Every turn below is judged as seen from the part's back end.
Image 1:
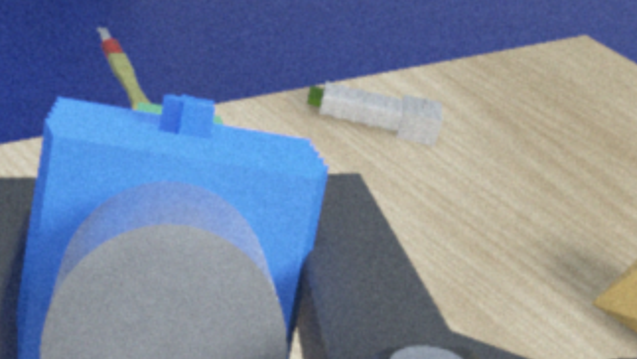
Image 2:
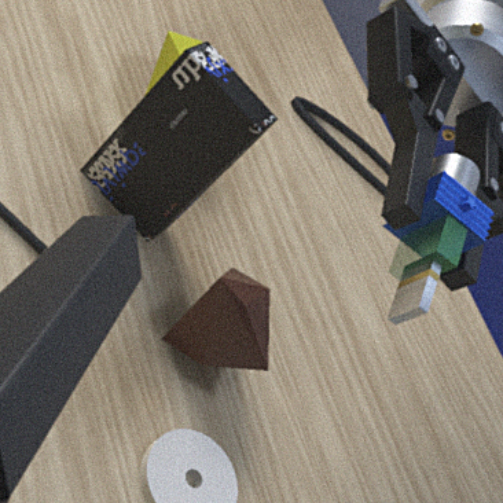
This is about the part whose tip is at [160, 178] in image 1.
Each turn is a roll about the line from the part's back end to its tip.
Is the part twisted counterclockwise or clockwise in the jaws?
Clockwise
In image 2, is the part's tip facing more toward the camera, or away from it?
Toward
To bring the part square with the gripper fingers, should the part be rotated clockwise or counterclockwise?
Counterclockwise
